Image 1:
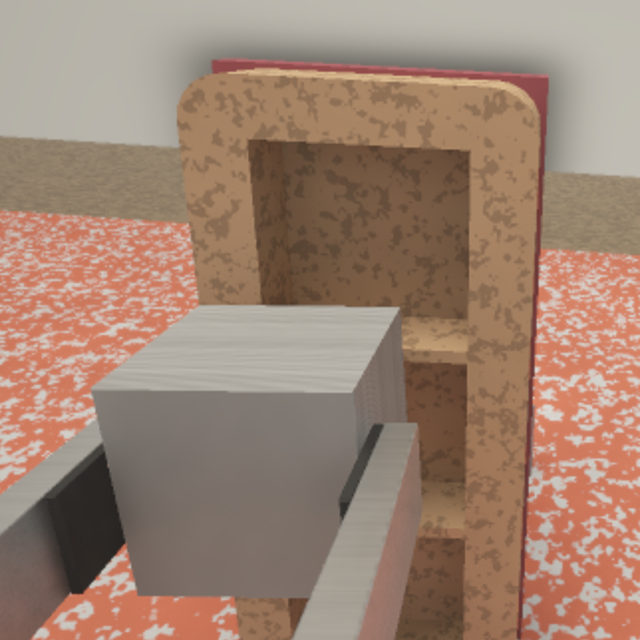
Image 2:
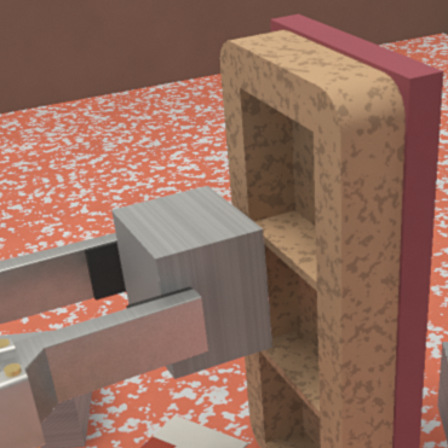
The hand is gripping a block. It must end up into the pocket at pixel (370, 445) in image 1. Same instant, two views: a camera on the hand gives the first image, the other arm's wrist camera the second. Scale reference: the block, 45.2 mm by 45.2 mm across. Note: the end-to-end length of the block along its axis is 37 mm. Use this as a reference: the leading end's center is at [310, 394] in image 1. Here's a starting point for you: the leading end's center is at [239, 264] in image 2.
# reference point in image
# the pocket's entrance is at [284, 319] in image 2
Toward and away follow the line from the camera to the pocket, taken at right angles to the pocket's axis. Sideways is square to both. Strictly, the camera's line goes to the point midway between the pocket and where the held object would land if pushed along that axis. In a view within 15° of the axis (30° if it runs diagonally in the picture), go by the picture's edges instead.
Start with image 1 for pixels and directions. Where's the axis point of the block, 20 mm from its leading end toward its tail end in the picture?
[275, 445]
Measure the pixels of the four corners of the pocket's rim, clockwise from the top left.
[266, 354], [467, 364], [465, 529], [281, 520]
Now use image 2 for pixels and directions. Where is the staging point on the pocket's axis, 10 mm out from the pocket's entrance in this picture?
[259, 327]
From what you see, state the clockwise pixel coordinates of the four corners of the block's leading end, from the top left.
[208, 185], [263, 228], [272, 347], [220, 294]
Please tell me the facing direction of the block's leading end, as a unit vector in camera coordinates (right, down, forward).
[0.90, -0.29, 0.33]
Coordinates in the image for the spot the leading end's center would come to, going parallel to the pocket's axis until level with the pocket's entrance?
[268, 256]
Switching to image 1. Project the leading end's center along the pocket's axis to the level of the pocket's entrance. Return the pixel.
[326, 370]
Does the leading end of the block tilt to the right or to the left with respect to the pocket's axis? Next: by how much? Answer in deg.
0°
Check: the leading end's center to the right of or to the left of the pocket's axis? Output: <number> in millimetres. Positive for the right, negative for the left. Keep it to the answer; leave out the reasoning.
-19.0
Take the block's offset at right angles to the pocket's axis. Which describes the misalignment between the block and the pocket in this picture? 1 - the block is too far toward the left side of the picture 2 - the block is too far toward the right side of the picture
1
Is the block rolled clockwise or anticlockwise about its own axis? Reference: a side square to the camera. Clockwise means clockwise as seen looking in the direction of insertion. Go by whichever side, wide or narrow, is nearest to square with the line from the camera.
anticlockwise
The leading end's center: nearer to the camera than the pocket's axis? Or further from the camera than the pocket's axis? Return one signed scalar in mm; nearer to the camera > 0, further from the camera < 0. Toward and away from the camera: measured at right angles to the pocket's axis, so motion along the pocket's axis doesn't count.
14.3
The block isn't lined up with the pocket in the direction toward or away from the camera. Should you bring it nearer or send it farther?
Farther
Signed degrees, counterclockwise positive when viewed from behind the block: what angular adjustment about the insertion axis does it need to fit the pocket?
-2
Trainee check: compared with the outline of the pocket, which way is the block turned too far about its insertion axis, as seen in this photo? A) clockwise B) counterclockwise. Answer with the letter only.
B
